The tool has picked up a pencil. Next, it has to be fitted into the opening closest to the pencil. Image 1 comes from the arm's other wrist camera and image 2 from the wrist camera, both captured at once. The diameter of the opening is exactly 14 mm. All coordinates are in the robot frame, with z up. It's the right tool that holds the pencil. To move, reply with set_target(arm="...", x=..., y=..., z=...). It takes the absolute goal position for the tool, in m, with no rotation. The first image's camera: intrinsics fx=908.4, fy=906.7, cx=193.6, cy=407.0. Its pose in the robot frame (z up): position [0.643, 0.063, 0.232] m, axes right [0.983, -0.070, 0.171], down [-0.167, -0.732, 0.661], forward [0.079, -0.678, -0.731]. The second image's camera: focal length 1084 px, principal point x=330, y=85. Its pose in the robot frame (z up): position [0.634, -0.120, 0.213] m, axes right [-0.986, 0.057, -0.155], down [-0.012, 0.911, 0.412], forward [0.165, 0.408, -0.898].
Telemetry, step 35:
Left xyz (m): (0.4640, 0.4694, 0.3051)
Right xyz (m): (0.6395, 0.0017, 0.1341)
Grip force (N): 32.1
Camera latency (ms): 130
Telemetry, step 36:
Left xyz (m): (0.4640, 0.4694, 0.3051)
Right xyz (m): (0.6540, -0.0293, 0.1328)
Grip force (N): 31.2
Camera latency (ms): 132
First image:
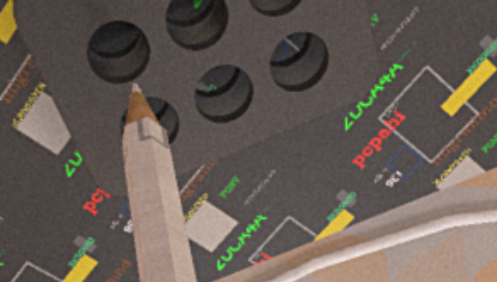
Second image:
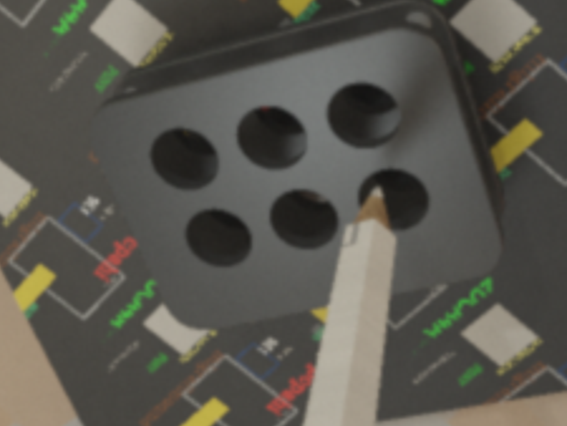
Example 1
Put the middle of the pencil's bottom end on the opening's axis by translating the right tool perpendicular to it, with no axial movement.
set_target(arm="right", x=0.6517, y=-0.0240, z=0.1328)
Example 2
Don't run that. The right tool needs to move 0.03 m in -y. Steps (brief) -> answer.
Now at (0.6540, -0.0293, 0.1328)
Move by (0.0000, -0.0300, 0.0000)
x: 0.6540 + 0.0000 = 0.6540
y: -0.0293 - 0.0300 = -0.0593
z: 0.1328 + 0.0000 = 0.1328
Answer: set_target(arm="right", x=0.6540, y=-0.0593, z=0.1328)
